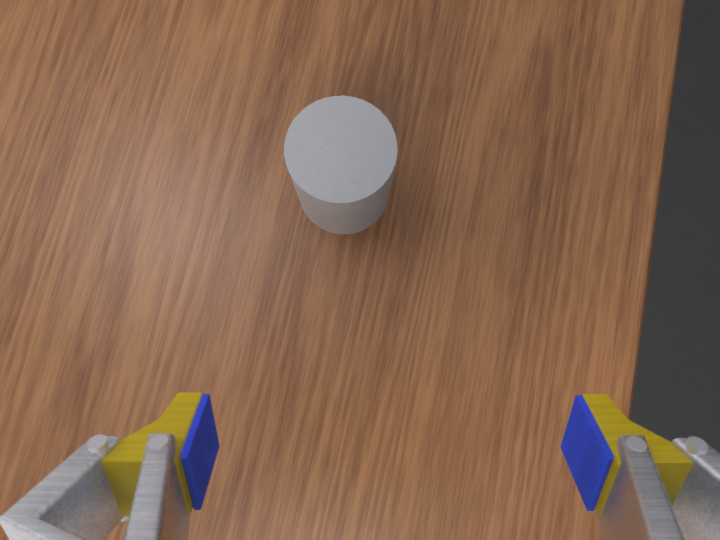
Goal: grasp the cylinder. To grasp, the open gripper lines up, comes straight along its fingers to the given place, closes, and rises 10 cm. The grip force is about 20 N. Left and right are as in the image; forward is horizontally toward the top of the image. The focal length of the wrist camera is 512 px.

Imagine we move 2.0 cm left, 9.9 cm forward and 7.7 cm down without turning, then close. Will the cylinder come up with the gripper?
Yes.

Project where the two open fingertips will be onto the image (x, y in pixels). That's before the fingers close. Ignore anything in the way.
(227, 184) and (446, 185)

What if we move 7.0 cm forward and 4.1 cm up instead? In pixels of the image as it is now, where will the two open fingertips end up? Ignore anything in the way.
(181, 138) and (617, 140)

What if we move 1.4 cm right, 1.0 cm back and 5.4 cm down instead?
(287, 428) and (549, 429)
